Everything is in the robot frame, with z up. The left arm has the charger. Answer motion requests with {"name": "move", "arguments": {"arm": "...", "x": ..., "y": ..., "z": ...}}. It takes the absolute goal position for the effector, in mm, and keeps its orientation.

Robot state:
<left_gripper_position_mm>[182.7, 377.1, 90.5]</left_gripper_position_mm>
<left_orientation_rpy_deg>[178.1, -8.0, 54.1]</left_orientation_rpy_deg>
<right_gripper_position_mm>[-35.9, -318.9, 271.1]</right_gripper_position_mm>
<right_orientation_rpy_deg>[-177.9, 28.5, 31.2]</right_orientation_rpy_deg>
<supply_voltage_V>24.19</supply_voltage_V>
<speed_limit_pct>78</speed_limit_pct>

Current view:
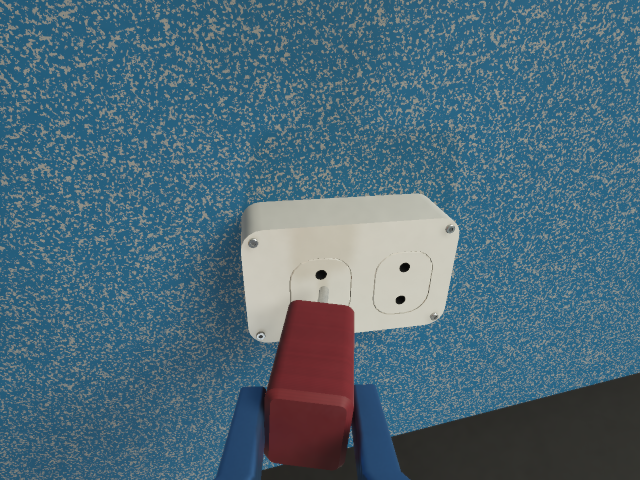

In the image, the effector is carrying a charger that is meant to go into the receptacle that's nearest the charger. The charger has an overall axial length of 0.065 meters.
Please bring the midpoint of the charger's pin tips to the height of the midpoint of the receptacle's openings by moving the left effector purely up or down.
{"name": "move", "arguments": {"arm": "left", "x": 182.7, "y": 377.1, "z": 82.2}}
